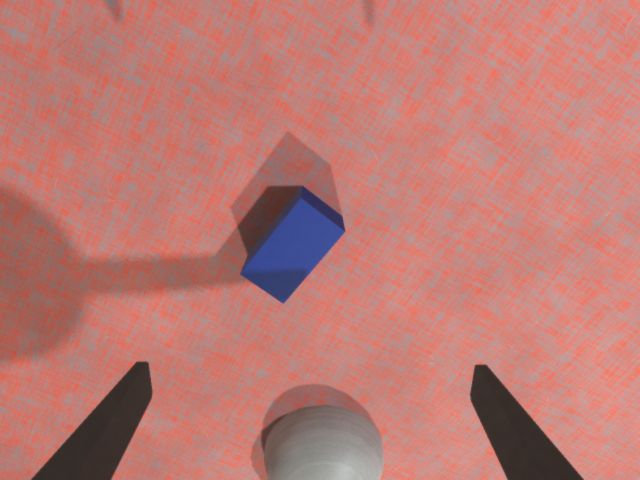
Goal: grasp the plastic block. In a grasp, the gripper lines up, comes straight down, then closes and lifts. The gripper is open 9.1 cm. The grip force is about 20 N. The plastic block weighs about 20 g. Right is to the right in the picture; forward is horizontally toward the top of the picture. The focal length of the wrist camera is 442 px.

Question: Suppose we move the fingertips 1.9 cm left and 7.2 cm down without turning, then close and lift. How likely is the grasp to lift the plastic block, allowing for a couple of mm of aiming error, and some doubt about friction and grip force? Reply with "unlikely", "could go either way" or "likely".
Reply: could go either way
